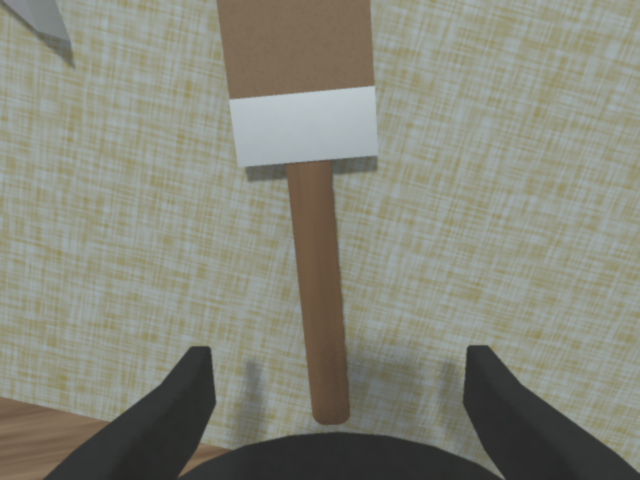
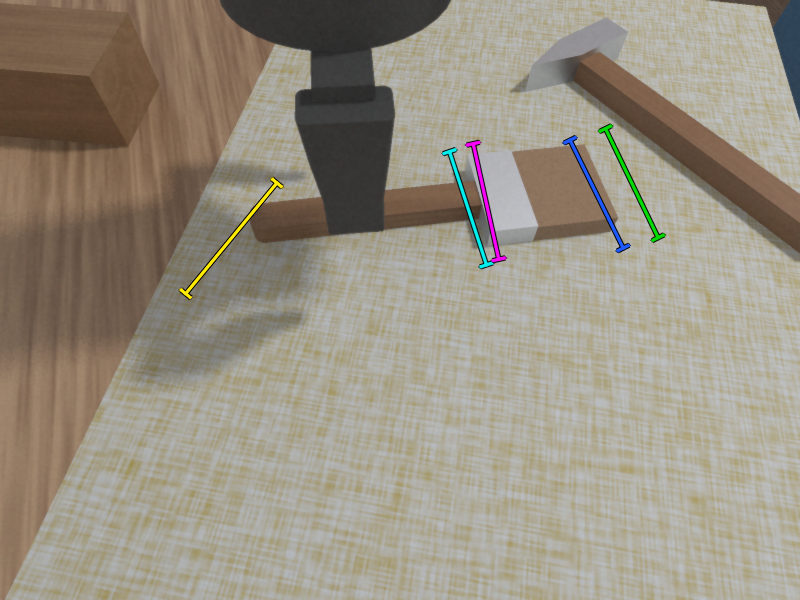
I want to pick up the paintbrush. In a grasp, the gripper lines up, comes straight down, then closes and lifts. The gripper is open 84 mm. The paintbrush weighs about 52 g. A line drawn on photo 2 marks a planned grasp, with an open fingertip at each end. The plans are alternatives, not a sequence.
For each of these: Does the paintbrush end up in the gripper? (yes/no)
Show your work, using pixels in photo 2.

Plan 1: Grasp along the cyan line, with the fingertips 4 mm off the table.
Open fingertips: (449, 151) and (486, 264)
Way in: clear.
The fingers overlap it by 9 mm from their tips.
Width at the pads: 55 mm
Once gripped, the pads press on it head-on.
Weight: about 52 g
Center of mass: (473, 199), 1 mm horizontally from the middle of where it's gripped
The pads can hold that.
Answer: yes

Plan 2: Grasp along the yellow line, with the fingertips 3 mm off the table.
Open fingertips: (185, 293) and (276, 182)
Way in: clear.
The fingers overlap it by 9 mm from their tips.
They only catch its edge, so the first finger pushes it aside.
Answer: no

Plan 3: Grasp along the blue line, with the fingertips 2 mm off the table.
Open fingertips: (570, 140) and (623, 248)
Way in: clear.
The fingers overlap it by 10 mm from their tips.
Width at the pads: 55 mm
Once gripped, the pads press on it head-on.
Weight: about 52 g
Center of mass: (473, 199), 69 mm horizontally from the middle of where it's gripped
The pads can hold that.
Answer: yes

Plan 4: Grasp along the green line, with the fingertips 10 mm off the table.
Open fingertips: (605, 128) and (658, 237)
Way in: clear.
Between the pads: nothing. They close 6 mm to the side of it.
Answer: no
